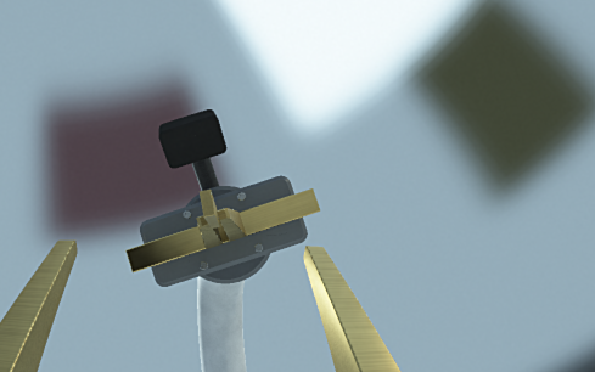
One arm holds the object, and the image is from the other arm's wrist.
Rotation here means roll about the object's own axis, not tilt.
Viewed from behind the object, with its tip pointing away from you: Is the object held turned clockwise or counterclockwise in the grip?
counterclockwise
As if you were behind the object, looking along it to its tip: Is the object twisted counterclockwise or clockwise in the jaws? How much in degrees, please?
counterclockwise, 8°
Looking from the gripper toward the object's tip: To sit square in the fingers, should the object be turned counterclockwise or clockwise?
clockwise
